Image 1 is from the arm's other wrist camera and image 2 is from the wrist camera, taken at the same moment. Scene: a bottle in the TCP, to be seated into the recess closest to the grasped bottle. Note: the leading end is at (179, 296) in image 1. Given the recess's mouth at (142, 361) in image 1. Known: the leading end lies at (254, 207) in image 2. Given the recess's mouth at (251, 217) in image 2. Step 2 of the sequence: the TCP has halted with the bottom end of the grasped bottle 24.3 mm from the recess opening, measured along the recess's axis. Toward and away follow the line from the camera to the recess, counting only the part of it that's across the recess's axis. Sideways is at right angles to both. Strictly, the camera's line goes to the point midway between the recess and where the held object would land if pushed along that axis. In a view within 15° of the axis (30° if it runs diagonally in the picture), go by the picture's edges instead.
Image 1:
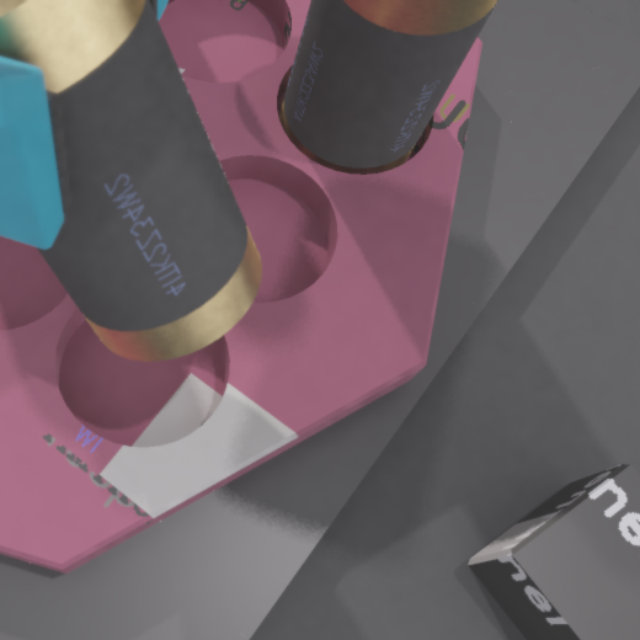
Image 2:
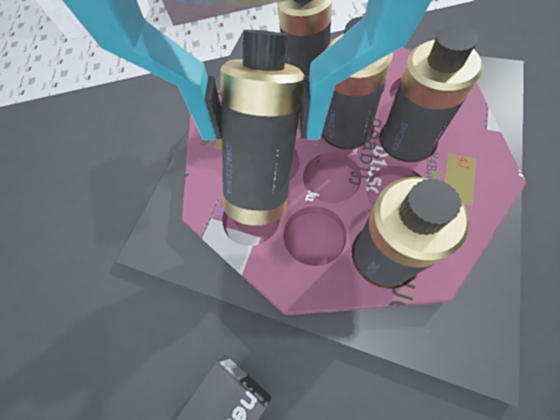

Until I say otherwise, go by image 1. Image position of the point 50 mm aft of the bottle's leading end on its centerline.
(59, 82)
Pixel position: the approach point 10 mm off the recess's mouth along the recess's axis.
(142, 346)
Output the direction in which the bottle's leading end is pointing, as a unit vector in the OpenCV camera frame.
[0.41, 0.62, 0.67]
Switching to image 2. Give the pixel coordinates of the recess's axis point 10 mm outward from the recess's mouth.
(247, 210)
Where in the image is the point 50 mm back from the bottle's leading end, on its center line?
(260, 118)
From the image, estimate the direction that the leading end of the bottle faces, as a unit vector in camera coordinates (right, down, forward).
[-0.10, 0.81, 0.58]
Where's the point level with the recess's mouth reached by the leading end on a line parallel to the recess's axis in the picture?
(261, 223)
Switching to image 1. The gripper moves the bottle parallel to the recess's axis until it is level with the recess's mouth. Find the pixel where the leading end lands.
(173, 339)
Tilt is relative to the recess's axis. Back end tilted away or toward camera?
away
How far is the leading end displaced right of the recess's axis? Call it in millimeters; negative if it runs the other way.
6
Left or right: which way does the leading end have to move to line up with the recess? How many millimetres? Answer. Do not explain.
Left, 6 mm
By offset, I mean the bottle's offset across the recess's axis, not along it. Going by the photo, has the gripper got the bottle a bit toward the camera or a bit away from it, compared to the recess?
A bit away from the camera, 6 mm.
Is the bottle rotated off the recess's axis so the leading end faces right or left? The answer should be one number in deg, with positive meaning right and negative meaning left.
26
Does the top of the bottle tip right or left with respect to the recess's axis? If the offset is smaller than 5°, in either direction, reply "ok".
Left
